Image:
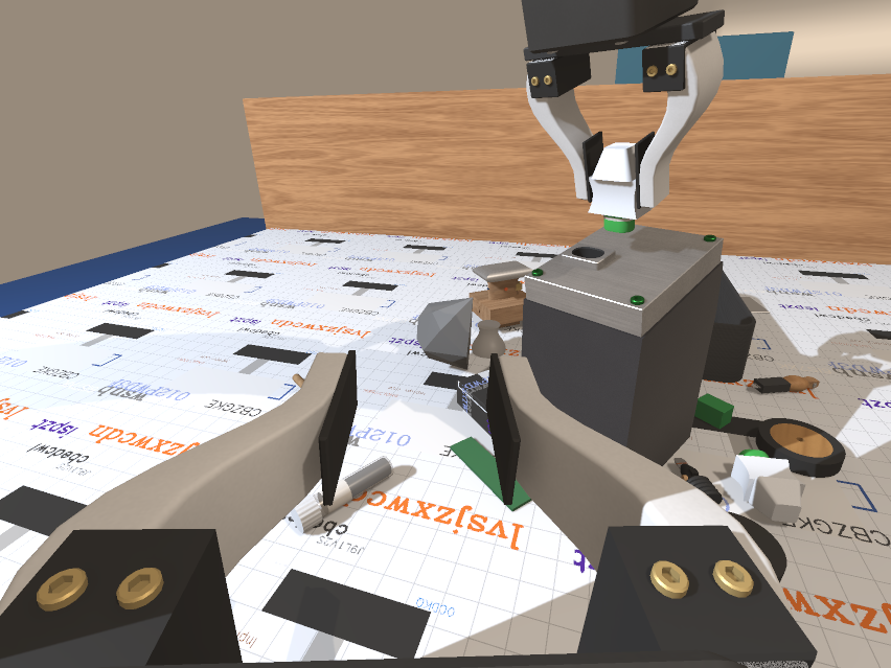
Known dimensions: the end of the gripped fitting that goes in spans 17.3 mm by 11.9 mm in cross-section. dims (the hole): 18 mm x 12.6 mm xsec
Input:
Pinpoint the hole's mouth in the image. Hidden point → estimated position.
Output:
(587, 252)

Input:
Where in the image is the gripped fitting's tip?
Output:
(619, 228)

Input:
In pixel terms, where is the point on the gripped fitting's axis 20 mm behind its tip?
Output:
(619, 194)

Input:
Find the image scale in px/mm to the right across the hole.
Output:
1.8

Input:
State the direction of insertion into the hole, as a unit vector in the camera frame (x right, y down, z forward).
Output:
[0.15, 0.86, 0.49]

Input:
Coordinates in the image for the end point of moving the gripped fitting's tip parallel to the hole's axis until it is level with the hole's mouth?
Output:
(618, 247)

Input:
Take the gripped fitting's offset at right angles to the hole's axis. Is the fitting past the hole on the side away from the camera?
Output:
Yes

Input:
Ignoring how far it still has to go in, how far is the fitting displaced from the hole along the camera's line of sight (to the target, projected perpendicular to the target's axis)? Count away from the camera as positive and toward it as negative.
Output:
+5.1 mm

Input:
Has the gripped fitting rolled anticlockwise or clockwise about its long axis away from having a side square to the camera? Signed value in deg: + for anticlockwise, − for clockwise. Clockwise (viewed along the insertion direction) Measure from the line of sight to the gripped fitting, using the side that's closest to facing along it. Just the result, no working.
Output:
-30
